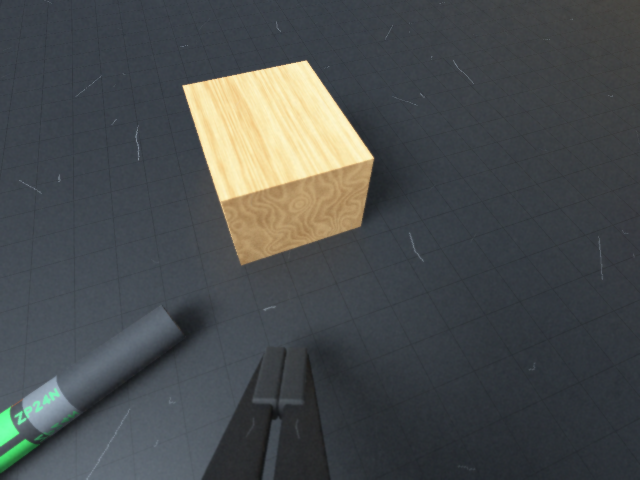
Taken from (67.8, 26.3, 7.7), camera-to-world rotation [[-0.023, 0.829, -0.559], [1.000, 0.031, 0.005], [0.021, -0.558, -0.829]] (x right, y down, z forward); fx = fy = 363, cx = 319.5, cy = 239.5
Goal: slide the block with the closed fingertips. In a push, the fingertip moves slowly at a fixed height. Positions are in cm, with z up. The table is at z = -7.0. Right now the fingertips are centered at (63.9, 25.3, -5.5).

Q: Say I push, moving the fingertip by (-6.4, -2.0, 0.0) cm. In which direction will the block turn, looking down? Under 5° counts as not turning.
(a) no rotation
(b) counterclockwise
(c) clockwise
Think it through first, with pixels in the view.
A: The push goes from (286, 355) to (254, 213).
In the view, it goes mostly up.
The center of mass is at (275, 158). Projected to the push's height, it's at (276, 170).
The push's line passes left of the center of mass.
Pushing up, left of the center of mass, turns it clockwise.
Answer: c
